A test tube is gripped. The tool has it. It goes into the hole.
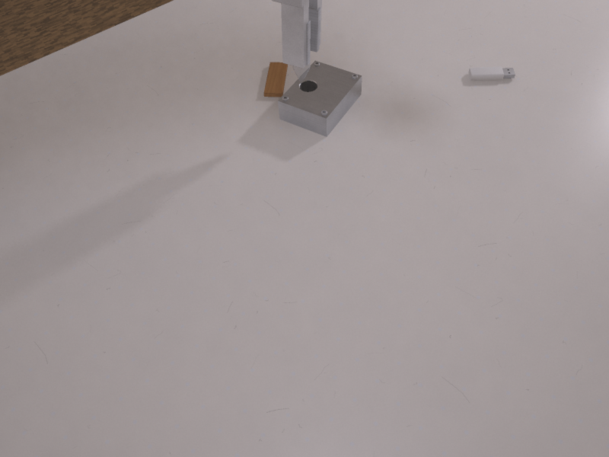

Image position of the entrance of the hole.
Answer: (308, 85)

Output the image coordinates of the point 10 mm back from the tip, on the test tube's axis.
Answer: (301, 71)

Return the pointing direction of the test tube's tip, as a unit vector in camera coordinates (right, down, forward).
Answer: [-0.01, 0.62, 0.78]

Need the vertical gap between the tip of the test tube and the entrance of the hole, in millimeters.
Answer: 18.7

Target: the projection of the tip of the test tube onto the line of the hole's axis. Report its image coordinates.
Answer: (307, 70)

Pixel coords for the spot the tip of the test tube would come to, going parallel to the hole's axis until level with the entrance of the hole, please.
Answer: (302, 95)

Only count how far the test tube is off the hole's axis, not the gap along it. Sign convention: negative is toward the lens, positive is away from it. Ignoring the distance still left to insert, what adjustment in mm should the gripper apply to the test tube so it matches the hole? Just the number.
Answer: 14.3
